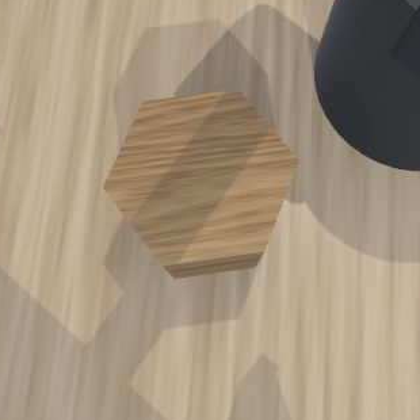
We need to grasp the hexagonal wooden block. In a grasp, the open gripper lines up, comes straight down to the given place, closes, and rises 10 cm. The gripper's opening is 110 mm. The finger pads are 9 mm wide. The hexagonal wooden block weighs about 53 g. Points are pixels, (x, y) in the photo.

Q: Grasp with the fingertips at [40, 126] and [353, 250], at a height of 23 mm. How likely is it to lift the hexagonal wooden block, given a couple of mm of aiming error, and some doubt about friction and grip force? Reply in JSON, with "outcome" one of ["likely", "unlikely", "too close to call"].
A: {"outcome": "likely"}
